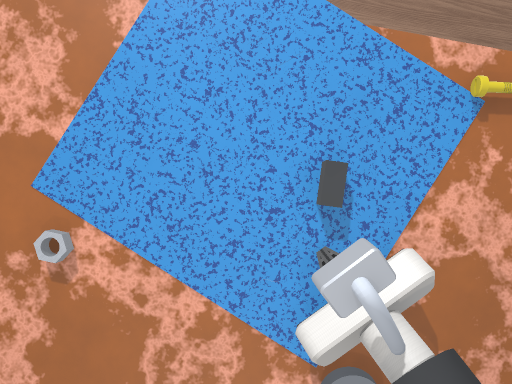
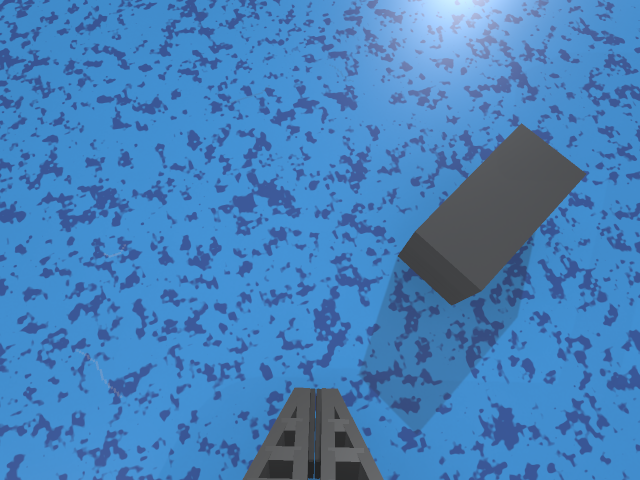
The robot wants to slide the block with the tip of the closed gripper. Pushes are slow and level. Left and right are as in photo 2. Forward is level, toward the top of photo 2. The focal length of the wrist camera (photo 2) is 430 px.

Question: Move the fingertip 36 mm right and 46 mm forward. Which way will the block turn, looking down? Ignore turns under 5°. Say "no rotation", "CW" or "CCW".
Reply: CW

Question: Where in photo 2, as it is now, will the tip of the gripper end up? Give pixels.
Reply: [427, 245]

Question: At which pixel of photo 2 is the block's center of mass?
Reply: [485, 218]

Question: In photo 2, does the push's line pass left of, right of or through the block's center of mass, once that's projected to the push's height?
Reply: Left of it
